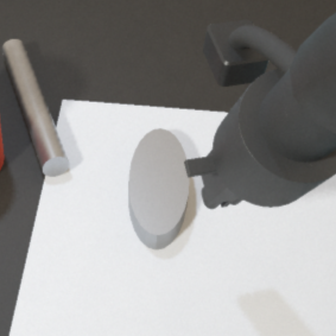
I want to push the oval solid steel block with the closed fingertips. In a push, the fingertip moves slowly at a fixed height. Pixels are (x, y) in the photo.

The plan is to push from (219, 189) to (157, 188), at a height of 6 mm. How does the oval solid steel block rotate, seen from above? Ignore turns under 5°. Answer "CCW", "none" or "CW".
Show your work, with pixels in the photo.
In the photo, it goes mostly left.
The center of mass is at (158, 185).
The push's line passes through the center of mass.
Pushing left, through the center of mass, slides it with almost no turn.
Answer: none
